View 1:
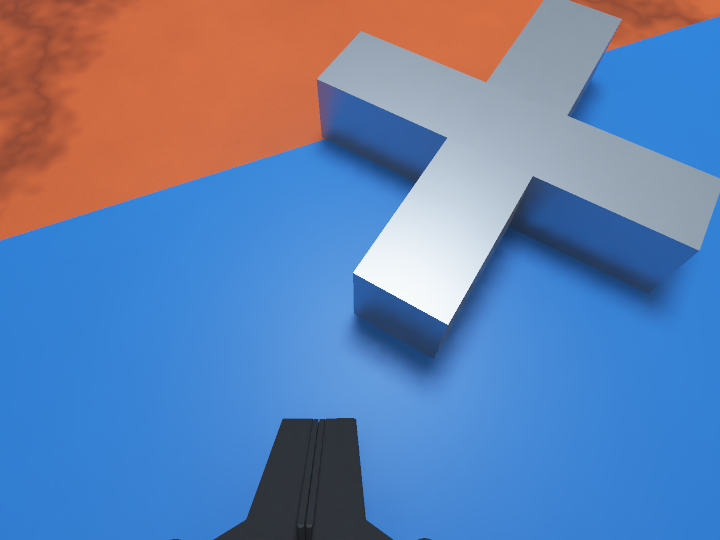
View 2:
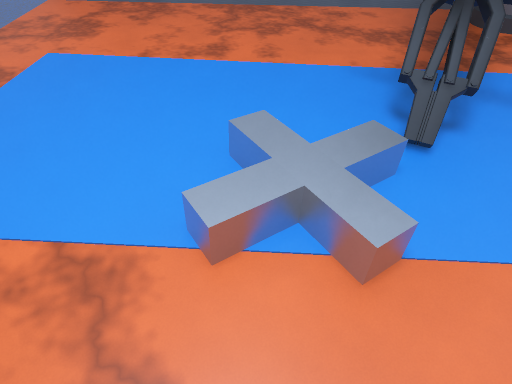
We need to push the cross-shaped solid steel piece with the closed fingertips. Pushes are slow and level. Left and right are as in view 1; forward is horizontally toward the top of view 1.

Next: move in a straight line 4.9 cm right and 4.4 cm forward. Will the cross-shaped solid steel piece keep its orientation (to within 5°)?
No

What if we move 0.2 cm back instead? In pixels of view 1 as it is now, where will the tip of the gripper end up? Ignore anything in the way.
(319, 445)

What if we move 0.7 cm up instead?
(317, 432)
